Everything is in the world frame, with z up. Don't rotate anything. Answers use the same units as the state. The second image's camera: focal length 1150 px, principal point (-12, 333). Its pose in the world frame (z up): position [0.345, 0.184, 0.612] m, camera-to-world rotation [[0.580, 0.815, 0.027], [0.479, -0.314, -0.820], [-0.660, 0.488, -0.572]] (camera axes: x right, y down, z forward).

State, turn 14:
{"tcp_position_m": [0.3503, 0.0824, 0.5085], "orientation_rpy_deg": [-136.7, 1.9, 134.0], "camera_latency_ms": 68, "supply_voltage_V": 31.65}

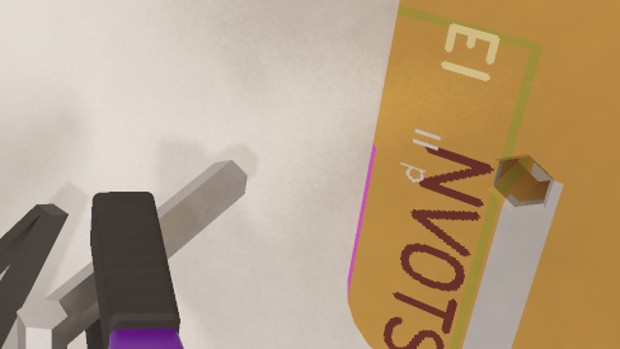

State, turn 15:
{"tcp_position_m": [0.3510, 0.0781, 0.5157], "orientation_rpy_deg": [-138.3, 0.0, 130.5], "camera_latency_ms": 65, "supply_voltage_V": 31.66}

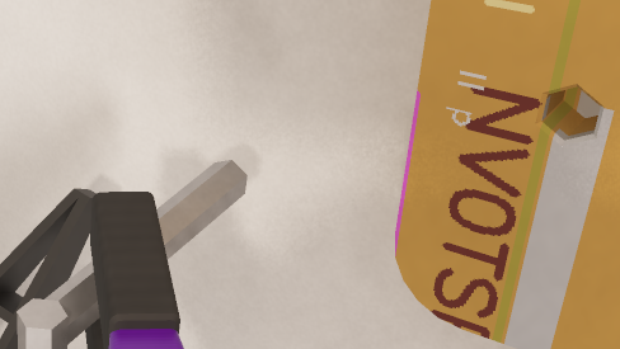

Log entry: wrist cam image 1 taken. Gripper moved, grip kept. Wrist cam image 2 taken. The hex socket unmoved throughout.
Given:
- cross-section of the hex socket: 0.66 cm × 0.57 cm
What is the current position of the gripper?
[0.3510, 0.0781, 0.5157]
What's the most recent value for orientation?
[-138.3, 0.0, 130.5]
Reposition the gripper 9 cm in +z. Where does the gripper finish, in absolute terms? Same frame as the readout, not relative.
[0.3510, 0.0781, 0.6057]
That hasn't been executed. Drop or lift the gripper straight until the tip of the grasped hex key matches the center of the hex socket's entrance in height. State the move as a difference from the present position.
[0.0000, 0.0000, -0.0074]
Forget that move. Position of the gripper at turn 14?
[0.3503, 0.0824, 0.5085]
